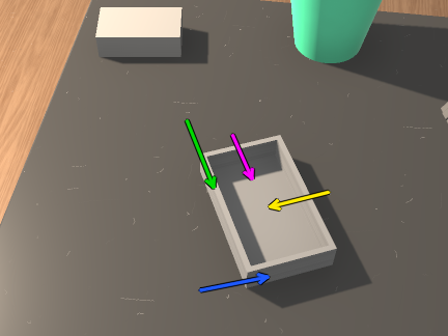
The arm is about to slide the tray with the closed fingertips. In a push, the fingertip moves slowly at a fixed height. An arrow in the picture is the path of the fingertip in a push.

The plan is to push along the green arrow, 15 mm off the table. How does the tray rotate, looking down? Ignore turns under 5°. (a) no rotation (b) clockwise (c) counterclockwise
c
